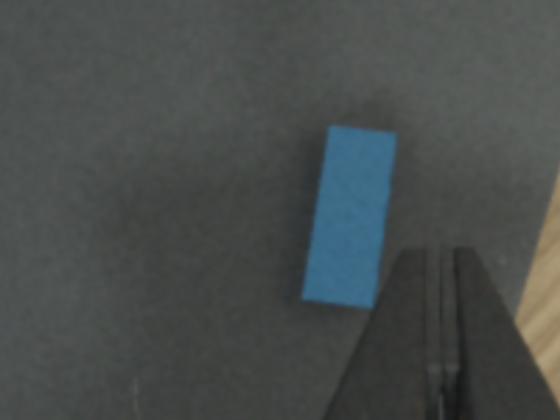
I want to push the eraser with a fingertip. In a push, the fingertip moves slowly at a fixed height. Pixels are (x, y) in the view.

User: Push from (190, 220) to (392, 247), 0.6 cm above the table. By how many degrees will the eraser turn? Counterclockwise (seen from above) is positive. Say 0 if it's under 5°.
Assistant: 57
